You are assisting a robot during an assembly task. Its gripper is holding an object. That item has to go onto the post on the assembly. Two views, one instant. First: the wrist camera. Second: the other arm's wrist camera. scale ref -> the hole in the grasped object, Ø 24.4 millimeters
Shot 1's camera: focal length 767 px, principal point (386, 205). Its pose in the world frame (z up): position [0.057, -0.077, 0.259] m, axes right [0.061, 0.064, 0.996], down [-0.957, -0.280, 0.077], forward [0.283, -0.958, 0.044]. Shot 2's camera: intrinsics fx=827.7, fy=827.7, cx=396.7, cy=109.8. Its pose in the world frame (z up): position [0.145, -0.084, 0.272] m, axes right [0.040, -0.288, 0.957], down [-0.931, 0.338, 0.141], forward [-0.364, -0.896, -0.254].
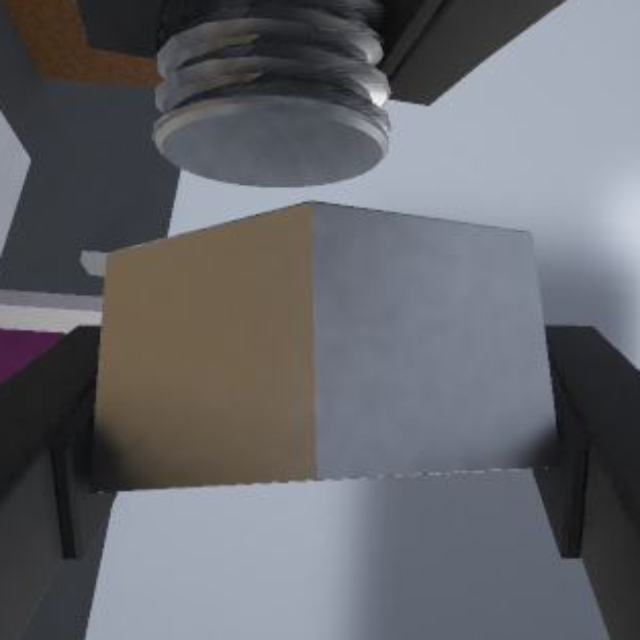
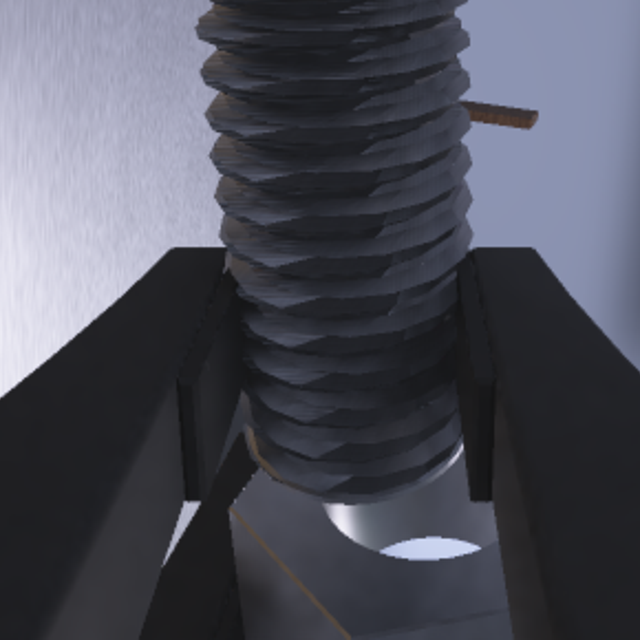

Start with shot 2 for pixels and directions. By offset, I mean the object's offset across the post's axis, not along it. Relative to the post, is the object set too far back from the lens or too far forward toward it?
Too far back from the lens, 3.7 mm.
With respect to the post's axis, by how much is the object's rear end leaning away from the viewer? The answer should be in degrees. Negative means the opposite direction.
-4
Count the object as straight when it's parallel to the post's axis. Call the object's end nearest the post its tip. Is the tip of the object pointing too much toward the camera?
No
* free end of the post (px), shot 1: (274, 155)
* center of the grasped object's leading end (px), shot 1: (328, 272)
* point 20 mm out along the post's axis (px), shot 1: (270, 357)
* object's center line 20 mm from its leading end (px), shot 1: (334, 475)
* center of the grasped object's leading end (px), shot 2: (426, 474)
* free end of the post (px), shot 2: (360, 422)
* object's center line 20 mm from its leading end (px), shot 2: (432, 613)
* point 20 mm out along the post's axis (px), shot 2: (369, 566)
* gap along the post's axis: 10.9 mm
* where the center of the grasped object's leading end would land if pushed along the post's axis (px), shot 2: (423, 395)
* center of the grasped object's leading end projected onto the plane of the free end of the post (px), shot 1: (328, 173)
